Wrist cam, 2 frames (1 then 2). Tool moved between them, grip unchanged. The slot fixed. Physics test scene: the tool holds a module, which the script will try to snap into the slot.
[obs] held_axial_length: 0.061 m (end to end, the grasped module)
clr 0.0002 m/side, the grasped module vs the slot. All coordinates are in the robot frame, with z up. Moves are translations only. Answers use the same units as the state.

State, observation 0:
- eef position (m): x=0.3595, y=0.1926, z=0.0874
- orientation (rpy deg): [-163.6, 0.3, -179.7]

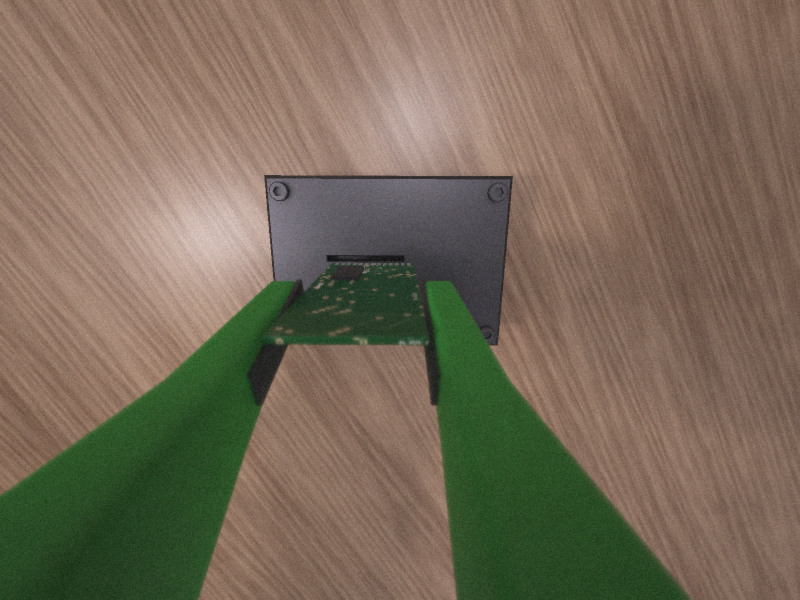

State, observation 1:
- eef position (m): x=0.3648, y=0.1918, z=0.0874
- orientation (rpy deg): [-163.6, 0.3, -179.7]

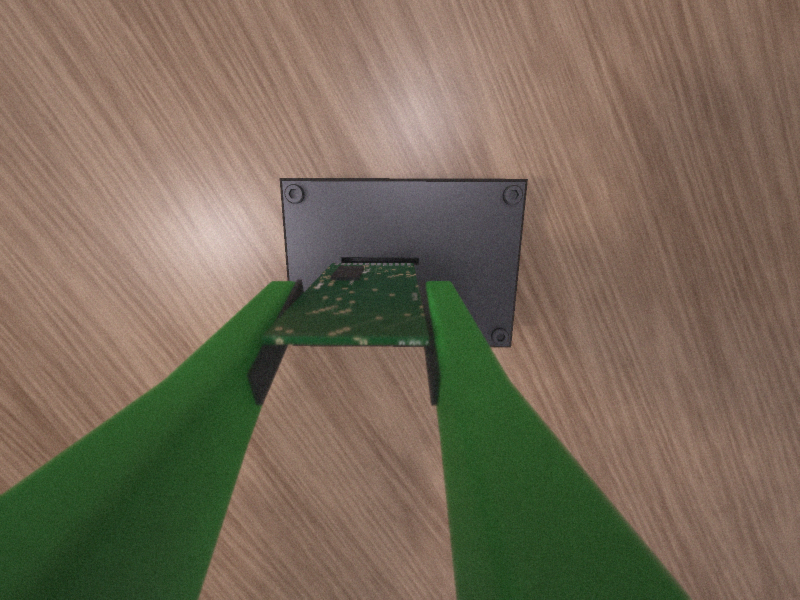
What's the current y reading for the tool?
0.1918 m
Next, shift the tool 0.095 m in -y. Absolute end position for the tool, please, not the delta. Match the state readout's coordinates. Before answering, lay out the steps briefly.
Now at x=0.3648, y=0.1918, z=0.0874
Move by x=0.0000, y=-0.0950, z=0.0000
x: 0.3648 + 0.0000 = 0.3648
y: 0.1918 - 0.0950 = 0.0968
z: 0.0874 + 0.0000 = 0.0874
Final answer: x=0.3648, y=0.0968, z=0.0874
